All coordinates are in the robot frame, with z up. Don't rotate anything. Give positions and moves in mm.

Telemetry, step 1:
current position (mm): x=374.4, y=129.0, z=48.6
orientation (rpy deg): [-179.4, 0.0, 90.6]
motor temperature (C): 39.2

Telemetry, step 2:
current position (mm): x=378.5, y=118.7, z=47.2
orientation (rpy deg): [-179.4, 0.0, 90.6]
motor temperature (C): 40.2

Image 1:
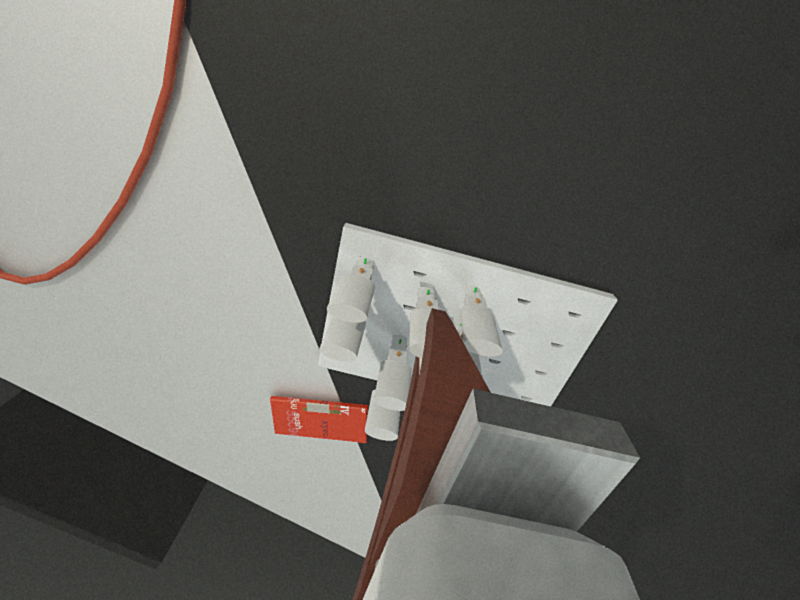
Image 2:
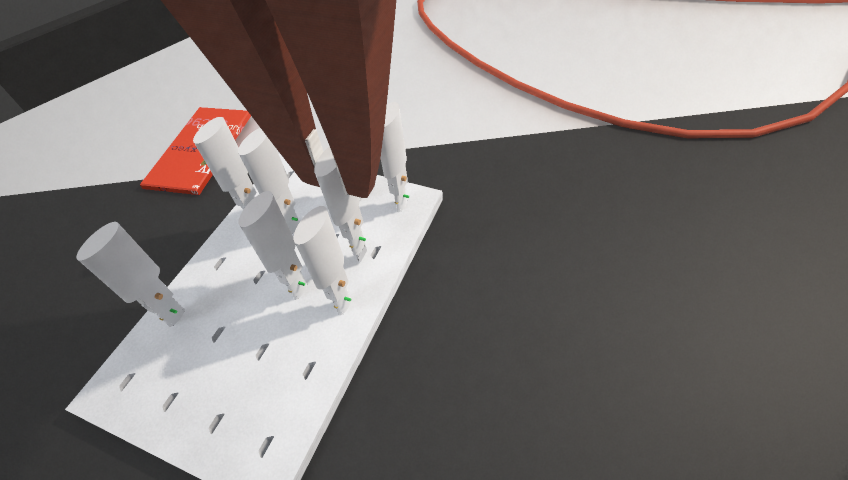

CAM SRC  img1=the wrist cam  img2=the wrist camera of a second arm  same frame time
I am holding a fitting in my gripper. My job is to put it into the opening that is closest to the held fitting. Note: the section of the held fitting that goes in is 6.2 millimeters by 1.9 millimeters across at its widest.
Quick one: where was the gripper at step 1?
x=374.4, y=129.0, z=48.6
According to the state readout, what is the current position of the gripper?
x=378.5, y=118.7, z=47.2
